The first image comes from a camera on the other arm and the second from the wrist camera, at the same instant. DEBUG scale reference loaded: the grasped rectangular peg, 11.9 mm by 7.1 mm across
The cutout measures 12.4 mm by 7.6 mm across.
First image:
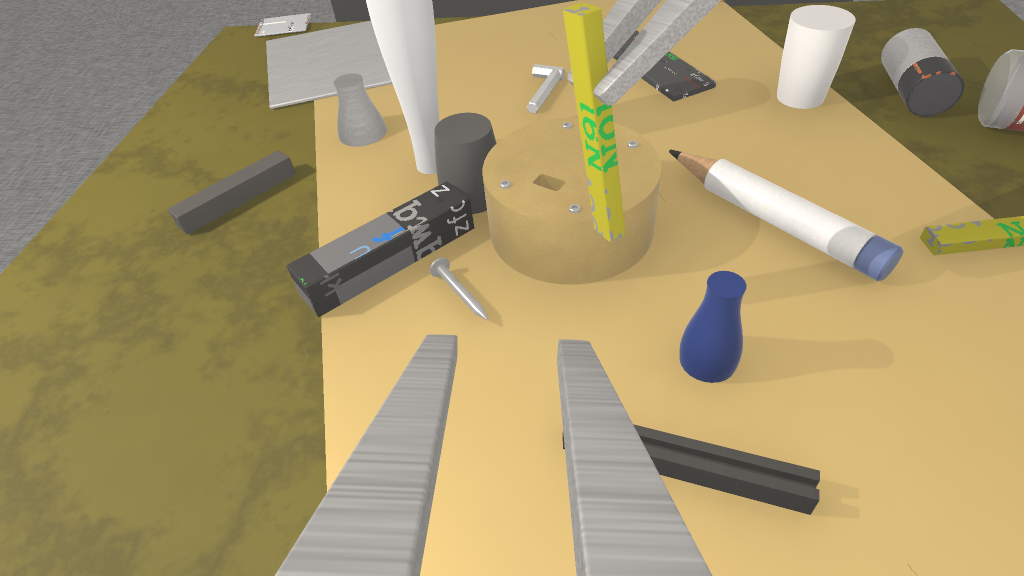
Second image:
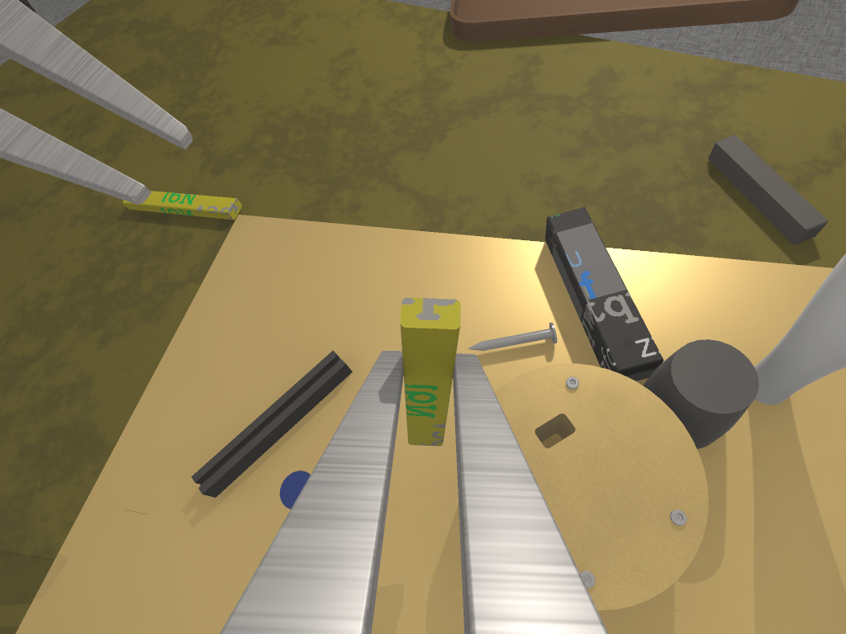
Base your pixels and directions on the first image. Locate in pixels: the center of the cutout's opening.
(549, 182)
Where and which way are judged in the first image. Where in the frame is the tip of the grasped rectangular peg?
(609, 231)
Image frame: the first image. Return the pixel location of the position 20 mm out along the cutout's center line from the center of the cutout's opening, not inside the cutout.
(547, 140)
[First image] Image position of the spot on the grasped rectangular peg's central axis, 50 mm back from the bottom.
(593, 101)
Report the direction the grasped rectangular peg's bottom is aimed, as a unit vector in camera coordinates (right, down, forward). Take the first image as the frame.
[0.20, 0.77, 0.60]
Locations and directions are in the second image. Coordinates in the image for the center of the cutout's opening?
(555, 430)
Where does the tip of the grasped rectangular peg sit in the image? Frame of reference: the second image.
(425, 435)
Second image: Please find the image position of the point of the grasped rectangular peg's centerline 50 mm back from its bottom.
(428, 372)
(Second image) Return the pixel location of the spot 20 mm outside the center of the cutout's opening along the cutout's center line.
(559, 413)
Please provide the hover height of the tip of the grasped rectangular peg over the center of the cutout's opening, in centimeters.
0.5 cm
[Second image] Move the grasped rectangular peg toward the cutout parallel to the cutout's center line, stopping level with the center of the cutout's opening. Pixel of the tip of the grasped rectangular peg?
(428, 438)
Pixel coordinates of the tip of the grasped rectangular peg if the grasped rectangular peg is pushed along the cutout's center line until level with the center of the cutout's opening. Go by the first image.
(609, 241)
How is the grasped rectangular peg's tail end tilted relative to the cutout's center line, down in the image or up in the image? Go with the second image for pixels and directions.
Up
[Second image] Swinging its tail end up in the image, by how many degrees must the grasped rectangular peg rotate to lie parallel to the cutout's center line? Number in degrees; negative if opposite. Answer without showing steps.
-3
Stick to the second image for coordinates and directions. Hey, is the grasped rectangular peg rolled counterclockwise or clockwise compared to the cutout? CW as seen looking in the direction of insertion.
Clockwise
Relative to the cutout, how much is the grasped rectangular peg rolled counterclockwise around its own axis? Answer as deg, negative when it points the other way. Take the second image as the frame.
-31
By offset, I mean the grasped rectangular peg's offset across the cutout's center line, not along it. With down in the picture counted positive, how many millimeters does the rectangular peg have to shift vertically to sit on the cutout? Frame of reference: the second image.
-1 mm
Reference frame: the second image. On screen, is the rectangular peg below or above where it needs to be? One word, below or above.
below
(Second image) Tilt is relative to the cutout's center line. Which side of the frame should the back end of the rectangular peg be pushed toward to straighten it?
Left
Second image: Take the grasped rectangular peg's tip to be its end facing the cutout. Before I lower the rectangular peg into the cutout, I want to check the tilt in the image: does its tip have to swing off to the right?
Yes
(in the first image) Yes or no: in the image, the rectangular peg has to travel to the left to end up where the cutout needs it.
Yes
